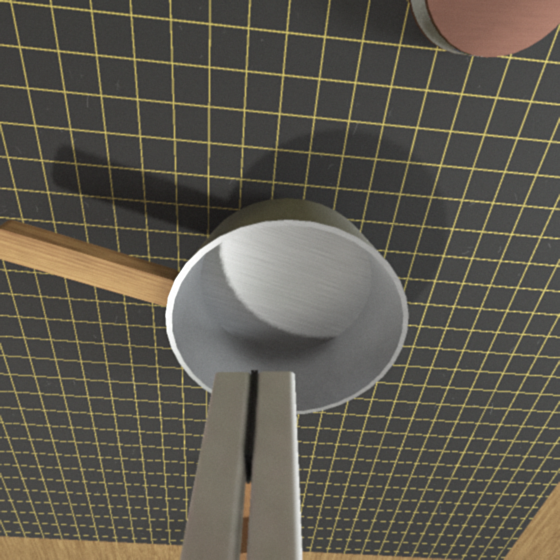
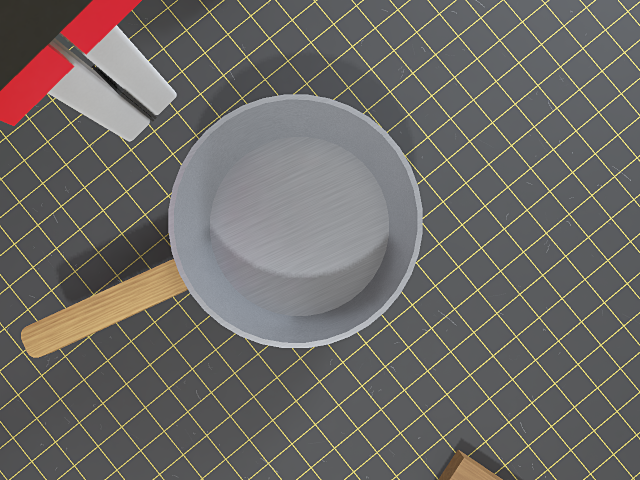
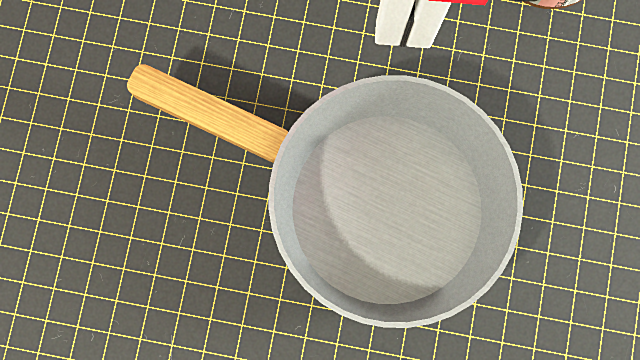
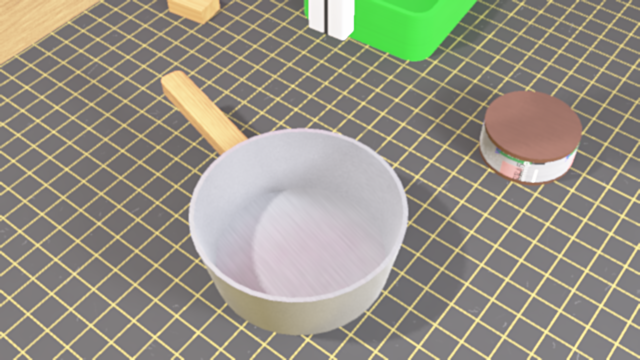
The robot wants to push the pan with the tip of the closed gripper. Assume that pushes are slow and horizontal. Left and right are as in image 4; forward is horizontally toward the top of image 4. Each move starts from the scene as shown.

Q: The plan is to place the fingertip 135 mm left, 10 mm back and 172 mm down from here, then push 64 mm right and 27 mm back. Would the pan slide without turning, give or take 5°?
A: Yes

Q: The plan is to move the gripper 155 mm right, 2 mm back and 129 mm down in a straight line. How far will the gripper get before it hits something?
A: All the way

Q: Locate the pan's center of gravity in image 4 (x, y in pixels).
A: (295, 234)

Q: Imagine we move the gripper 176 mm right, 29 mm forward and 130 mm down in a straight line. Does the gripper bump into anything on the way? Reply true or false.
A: false
